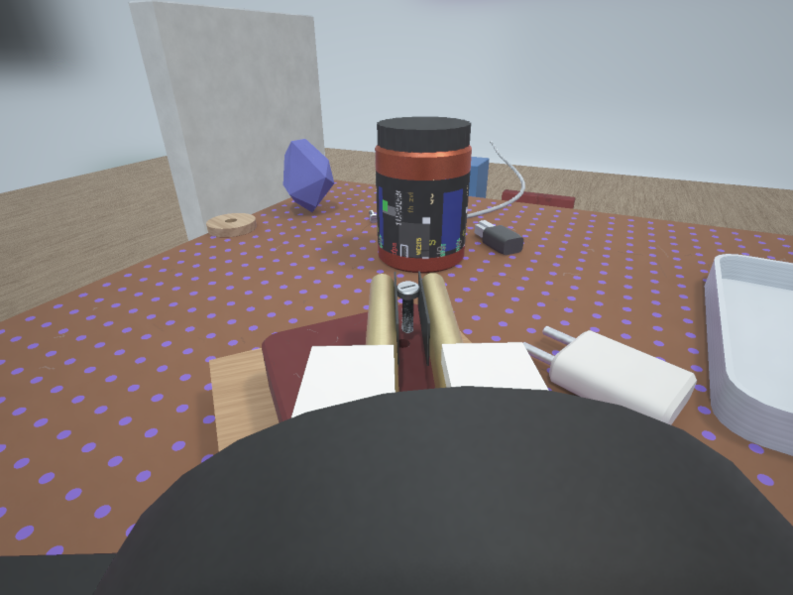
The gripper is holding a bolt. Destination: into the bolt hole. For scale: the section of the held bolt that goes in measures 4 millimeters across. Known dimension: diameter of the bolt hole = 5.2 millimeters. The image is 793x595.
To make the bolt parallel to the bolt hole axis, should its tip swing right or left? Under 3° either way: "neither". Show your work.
Tip at (407, 329)
10 mm back along its center line: (407, 306)
If it were straight, that would be at (407, 304)
The difference has a component of 0.1 px right
At about 3.01 px/mm, that's 0.1 / 3.01 = 0.0 mm
Its top leans asin(0.0 / 10) = 0° that way
=> neither

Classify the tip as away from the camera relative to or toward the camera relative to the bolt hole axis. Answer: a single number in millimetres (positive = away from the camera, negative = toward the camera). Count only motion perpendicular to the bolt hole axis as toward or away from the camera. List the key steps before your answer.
Tip at (407, 329), bolt hole at (402, 343)
Gap along the axis ≈ 3.9 mm
Pushed straight in, it lands at (407, 339)
Its miss has a component of 4.3 px away from the camera
Scale that way ≈ 1.66 px/mm
Offset = 4.3 / 1.66 = 2.6 mm
=> +2.6

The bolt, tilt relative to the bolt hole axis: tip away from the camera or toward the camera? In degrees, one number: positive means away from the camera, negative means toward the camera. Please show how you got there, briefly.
If it were straight, the bolt would be seen about 57° from end-on
It's seen about 52° from end-on
Its top leans 57 - 52 = 5° toward the camera, so its tip points away from the camera
=> +5
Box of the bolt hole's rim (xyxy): [395, 339, 410, 347]
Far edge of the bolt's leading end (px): (407, 326)
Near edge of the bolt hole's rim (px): (402, 347)
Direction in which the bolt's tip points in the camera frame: [0.01, 0.83, 0.56]
